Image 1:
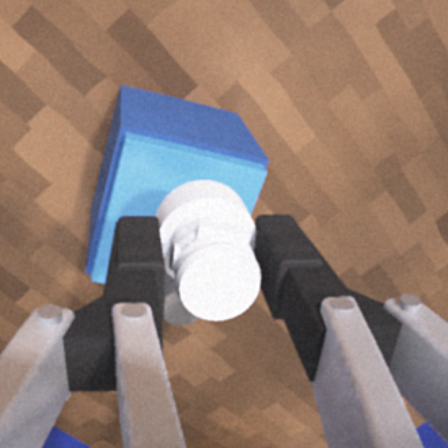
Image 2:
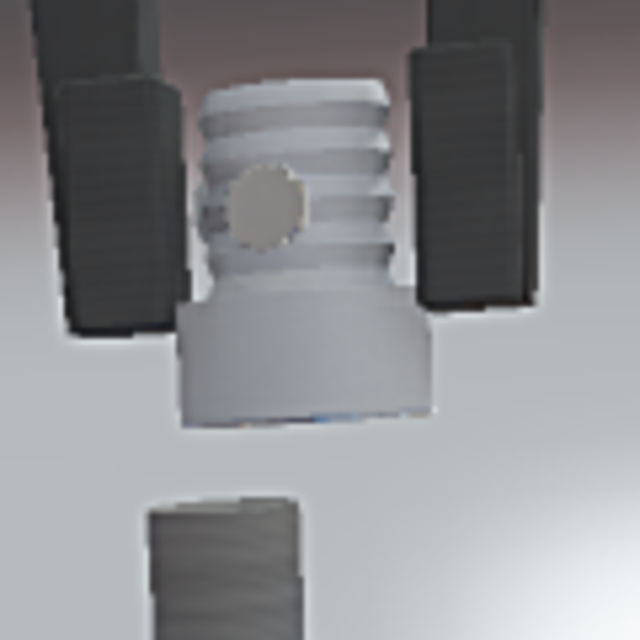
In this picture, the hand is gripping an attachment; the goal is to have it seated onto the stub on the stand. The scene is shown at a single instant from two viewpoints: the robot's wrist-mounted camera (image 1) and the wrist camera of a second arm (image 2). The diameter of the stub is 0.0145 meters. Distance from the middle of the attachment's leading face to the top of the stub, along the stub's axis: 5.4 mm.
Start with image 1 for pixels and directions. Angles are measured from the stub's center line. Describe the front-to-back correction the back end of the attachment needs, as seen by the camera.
Leaning away from the camera
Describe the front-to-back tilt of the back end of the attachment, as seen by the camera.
Leaning toward the camera
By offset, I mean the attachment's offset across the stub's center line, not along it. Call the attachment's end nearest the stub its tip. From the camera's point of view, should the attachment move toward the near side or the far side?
Toward the far side.
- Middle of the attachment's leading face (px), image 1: [201, 223]
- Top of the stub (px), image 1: [181, 308]
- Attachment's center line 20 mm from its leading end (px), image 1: [211, 258]
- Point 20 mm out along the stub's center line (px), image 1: [188, 350]
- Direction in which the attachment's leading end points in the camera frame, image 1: [-0.05, -0.46, 0.89]
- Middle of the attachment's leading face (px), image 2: [306, 421]
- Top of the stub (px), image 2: [222, 505]
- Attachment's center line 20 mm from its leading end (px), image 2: [298, 224]
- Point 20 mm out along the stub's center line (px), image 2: [212, 289]
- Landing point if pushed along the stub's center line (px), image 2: [308, 473]
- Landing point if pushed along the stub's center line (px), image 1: [198, 214]
